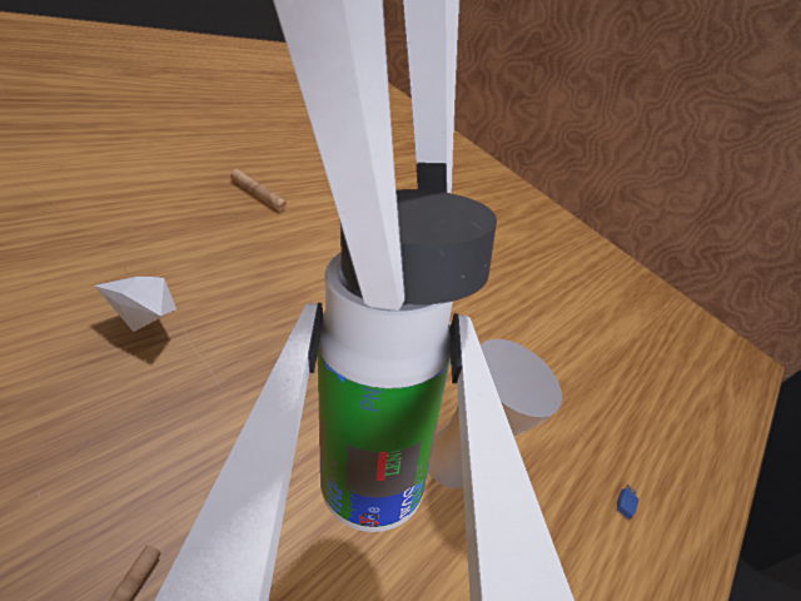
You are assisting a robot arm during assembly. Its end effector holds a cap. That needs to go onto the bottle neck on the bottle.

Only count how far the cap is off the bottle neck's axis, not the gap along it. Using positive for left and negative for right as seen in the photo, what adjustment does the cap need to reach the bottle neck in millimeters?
+7 mm
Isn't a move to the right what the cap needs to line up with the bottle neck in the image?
No
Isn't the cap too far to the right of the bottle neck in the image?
Yes
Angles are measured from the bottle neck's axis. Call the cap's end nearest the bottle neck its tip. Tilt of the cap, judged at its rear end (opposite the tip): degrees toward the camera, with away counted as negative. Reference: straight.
-6.0°
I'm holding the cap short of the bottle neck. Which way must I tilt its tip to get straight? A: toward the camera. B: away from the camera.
B
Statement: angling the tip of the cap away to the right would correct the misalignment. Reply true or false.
false
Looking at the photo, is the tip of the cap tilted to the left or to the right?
To the right.
